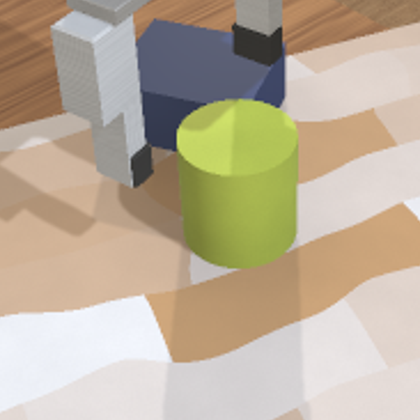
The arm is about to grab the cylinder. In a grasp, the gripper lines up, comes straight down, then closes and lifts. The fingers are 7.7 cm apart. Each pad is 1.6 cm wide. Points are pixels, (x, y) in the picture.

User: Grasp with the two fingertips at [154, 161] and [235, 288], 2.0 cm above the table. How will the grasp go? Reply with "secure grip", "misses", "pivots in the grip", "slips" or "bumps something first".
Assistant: slips
